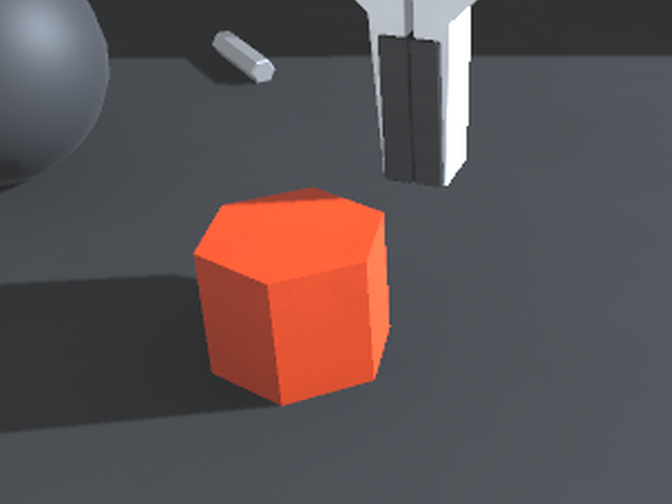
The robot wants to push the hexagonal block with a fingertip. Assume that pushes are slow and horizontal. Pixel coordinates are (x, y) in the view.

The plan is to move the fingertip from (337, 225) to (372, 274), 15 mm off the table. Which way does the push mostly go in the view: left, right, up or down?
down

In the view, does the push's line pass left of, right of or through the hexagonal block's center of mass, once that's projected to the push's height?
Right of it

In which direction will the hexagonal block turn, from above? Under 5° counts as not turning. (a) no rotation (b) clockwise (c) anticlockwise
b
